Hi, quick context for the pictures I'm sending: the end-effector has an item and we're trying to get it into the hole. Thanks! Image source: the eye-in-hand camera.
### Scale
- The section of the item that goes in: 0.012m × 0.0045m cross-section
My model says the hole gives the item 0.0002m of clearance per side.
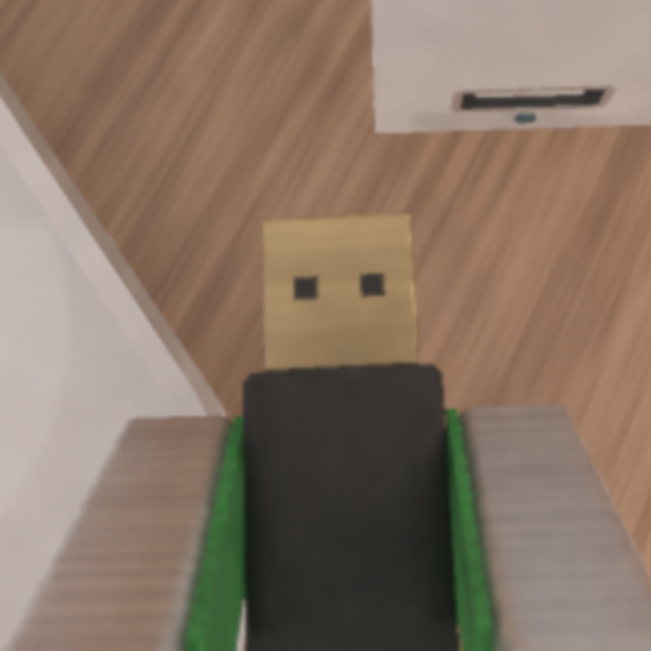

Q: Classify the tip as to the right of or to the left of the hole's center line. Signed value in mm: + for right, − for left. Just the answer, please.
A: -17.0

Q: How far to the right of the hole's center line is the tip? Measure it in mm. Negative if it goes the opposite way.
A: -17.0

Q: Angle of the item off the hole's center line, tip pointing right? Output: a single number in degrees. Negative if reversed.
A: -0.8

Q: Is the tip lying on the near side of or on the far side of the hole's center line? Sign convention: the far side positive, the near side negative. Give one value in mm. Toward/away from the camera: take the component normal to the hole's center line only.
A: -3.6
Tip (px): (337, 219)
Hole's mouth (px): (531, 99)
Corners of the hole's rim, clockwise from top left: (462, 92), (607, 88), (597, 105), (459, 109)
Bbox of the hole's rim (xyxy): [459, 88, 607, 109]
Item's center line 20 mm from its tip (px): (346, 477)
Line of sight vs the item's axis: 80.1°
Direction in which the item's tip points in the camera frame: [-0.05, -0.95, 0.32]
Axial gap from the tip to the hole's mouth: 10.7 mm
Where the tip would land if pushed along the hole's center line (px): (335, 96)
